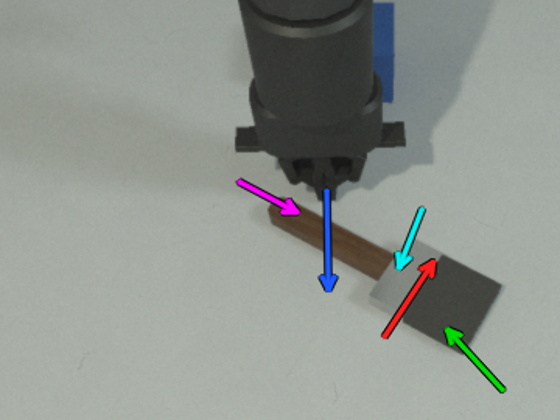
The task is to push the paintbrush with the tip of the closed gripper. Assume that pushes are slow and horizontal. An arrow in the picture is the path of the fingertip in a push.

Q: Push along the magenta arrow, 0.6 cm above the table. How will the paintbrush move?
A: It slides along with almost no turn.
